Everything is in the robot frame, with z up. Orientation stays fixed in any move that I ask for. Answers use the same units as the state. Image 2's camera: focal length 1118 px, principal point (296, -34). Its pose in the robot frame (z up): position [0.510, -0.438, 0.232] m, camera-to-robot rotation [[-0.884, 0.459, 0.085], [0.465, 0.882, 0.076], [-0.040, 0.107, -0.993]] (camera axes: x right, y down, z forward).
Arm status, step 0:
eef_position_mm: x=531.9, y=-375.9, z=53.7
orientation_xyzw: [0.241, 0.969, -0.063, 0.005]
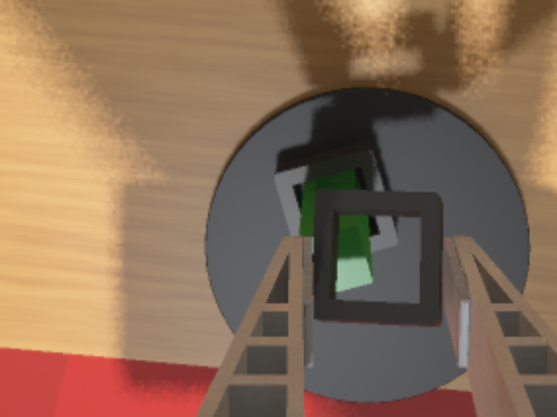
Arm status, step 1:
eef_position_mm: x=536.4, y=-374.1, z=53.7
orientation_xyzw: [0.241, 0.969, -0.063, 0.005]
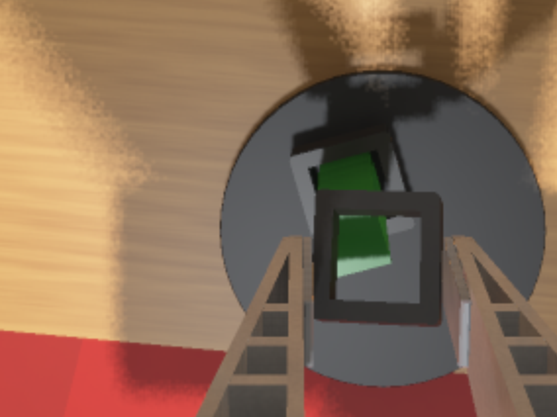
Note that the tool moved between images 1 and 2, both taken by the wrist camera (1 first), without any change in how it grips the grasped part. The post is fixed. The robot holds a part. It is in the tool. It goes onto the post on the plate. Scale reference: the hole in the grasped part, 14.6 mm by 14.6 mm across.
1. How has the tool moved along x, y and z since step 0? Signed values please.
x=4.5, y=1.8, z=0.0
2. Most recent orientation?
[0.241, 0.969, -0.063, 0.005]
